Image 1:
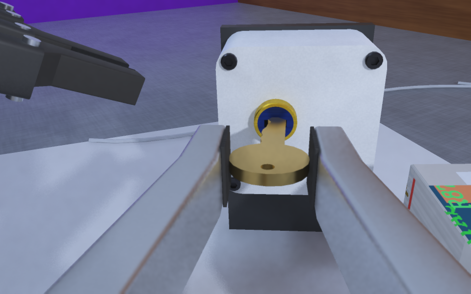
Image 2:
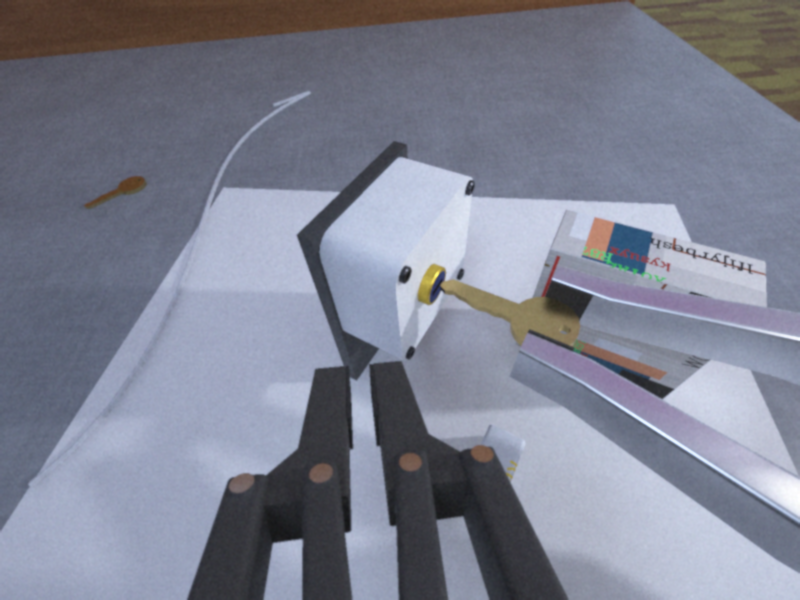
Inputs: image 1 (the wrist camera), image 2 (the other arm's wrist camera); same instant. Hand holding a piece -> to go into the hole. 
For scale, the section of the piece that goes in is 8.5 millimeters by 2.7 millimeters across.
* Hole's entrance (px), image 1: x=275, y=123
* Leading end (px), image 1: x=275, y=120
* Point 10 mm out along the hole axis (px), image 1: x=275, y=133
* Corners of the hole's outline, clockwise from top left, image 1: x=264, y=119, x=286, y=119, x=286, y=127, x=264, y=127
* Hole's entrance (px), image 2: x=437, y=286
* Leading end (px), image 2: x=441, y=285
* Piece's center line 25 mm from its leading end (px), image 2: x=498, y=307
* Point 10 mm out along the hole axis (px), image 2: x=459, y=295
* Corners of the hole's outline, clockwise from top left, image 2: x=442, y=277, x=442, y=282, x=432, y=296, x=432, y=291
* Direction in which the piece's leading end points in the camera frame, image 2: [-0.83, -0.35, 0.44]
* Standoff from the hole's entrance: 2 mm
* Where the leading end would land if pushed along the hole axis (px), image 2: x=437, y=283
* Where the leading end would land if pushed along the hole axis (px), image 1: x=275, y=118
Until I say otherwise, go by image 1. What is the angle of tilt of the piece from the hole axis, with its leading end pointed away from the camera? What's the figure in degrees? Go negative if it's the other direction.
5
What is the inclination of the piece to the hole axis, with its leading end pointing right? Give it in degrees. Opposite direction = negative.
3
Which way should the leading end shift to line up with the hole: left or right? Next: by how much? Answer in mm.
0 mm
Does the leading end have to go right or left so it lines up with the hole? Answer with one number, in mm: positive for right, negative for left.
0
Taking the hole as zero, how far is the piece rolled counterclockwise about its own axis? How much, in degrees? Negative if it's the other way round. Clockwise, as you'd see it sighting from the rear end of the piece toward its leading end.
-1
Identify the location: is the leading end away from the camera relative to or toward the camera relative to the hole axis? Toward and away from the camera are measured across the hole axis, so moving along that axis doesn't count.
Toward
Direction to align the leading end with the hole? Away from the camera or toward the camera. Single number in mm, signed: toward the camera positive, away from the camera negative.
-2
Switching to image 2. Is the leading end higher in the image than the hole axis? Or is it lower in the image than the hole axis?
Higher
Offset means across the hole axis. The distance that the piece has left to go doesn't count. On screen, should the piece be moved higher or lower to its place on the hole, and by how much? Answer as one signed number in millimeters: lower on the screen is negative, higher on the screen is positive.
-1 mm
